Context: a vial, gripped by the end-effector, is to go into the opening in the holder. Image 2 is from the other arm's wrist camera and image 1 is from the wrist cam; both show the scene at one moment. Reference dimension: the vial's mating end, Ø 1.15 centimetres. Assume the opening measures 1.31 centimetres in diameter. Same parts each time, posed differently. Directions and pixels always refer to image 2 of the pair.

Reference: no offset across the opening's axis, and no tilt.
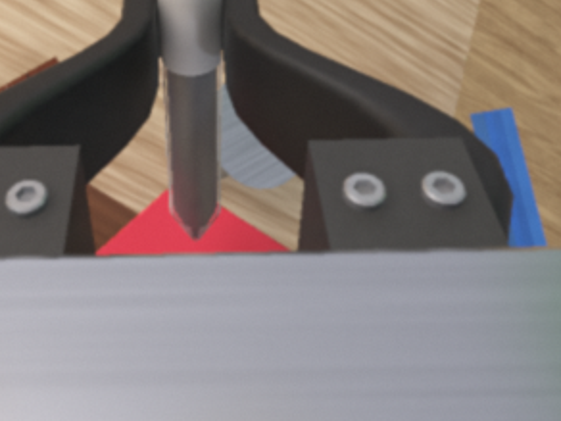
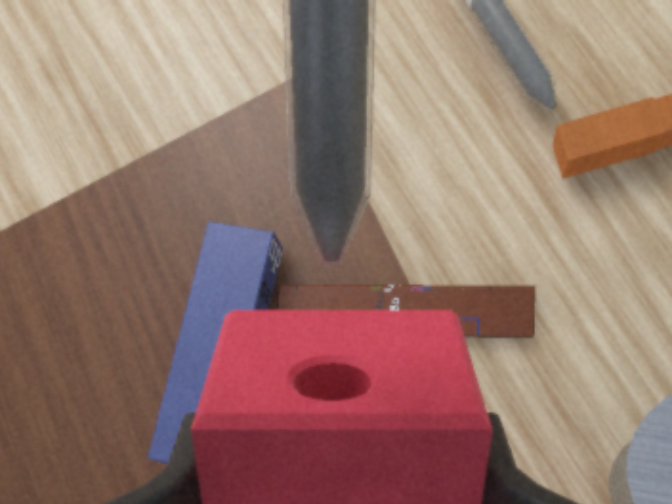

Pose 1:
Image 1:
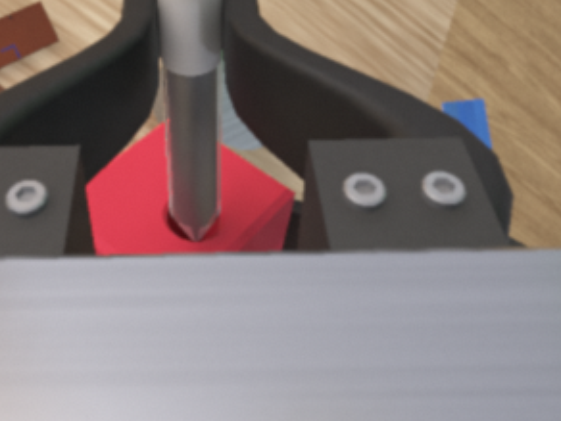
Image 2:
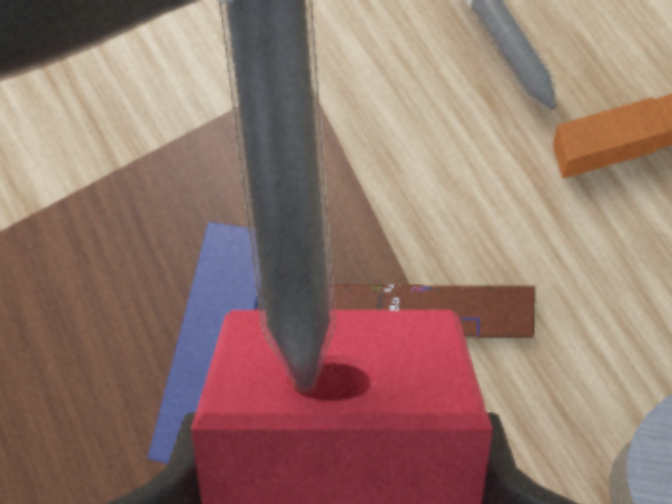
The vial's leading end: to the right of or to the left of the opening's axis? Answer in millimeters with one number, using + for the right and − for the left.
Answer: -4
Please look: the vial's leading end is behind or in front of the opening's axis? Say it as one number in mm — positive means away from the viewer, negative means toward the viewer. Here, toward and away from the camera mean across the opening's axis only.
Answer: -4
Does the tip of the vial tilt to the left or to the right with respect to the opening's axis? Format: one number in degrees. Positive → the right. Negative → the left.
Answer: 3.6
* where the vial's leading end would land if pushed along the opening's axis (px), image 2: (305, 389)

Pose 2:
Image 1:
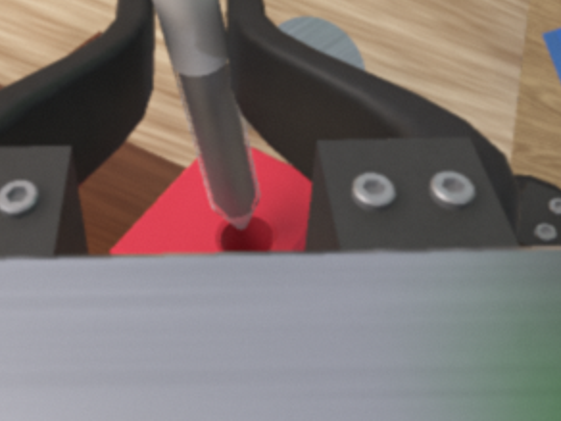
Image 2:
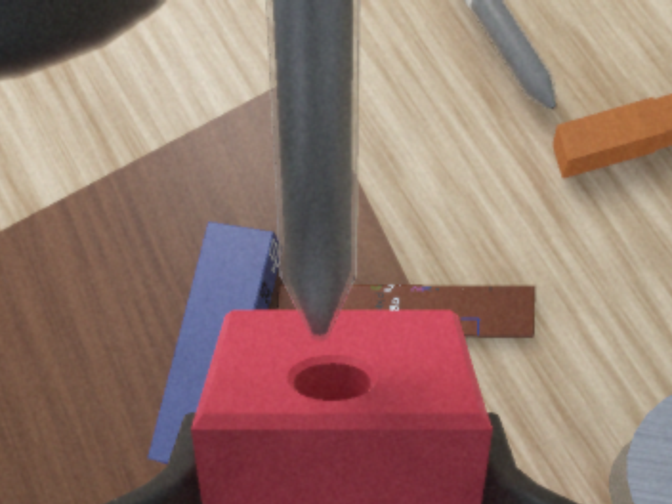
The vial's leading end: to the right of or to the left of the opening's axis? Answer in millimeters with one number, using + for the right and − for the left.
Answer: -2
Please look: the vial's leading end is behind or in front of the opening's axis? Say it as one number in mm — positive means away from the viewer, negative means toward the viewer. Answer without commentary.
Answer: -1
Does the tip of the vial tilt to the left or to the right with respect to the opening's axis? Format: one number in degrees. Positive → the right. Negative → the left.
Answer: 0.0
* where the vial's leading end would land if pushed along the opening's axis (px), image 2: (320, 381)

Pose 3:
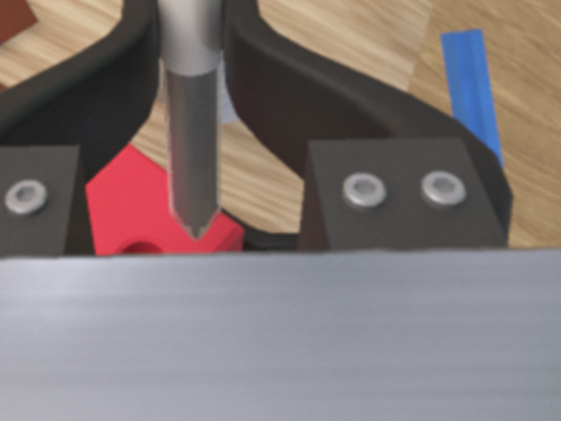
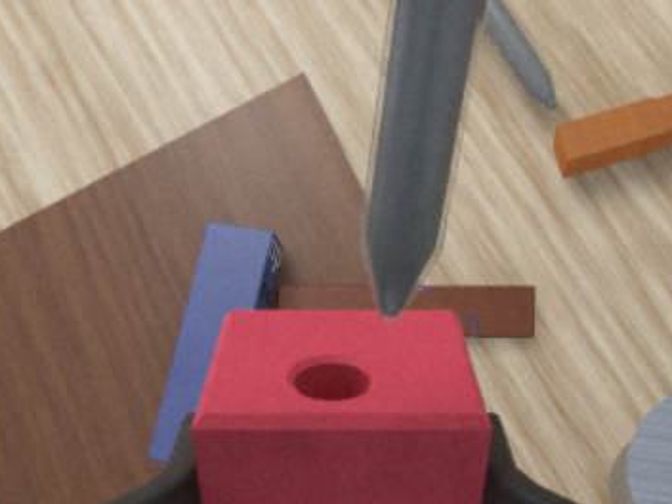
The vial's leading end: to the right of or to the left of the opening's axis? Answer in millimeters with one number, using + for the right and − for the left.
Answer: 9
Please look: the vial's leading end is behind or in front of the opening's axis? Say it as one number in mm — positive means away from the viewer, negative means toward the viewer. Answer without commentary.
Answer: -10
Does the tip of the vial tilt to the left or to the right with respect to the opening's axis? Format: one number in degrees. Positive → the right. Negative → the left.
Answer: -6.6
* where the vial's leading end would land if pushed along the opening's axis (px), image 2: (384, 409)

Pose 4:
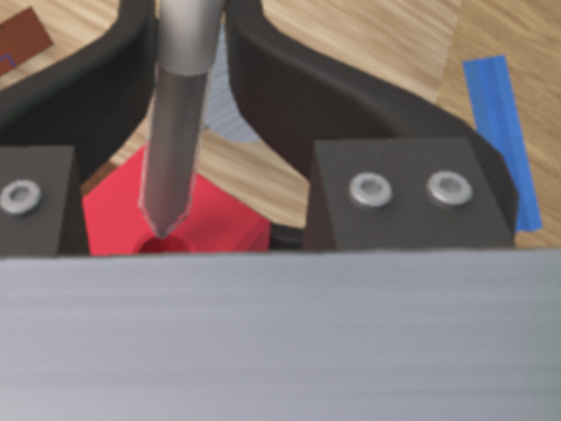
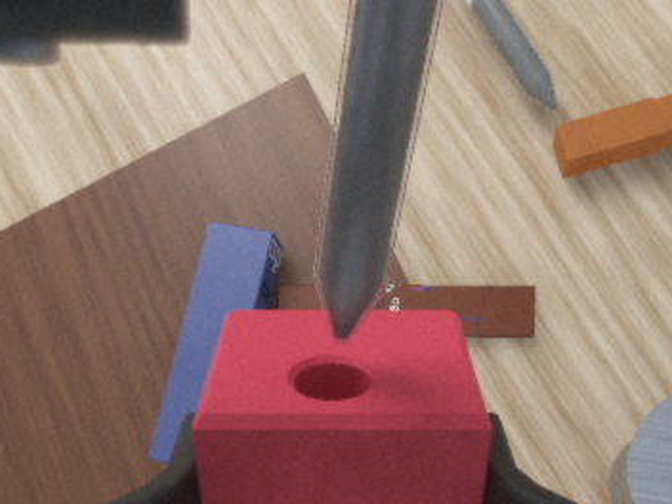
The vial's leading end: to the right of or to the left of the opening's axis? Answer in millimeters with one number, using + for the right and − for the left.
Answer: 1
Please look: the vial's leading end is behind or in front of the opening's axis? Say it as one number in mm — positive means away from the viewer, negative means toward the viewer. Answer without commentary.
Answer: 2
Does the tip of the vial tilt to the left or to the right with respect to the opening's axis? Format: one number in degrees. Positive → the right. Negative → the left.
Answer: -8.3
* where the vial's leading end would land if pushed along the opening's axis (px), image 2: (340, 371)

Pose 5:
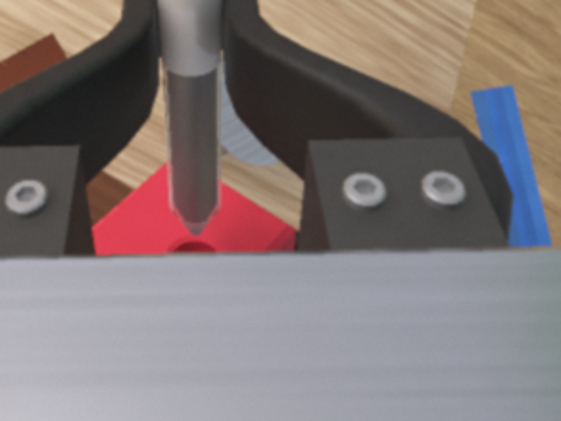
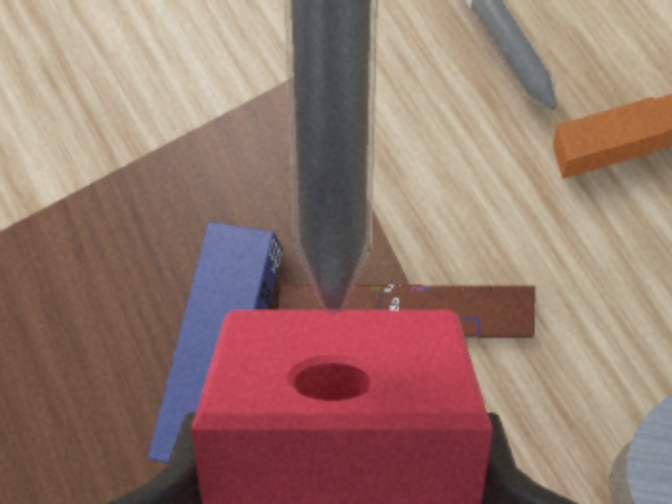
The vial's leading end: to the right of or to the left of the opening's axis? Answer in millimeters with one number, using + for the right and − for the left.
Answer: 0
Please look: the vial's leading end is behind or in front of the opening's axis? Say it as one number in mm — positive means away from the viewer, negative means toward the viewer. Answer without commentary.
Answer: 0
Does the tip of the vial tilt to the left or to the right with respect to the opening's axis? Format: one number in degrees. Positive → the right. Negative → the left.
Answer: 0.0
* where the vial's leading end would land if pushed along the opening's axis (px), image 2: (333, 377)
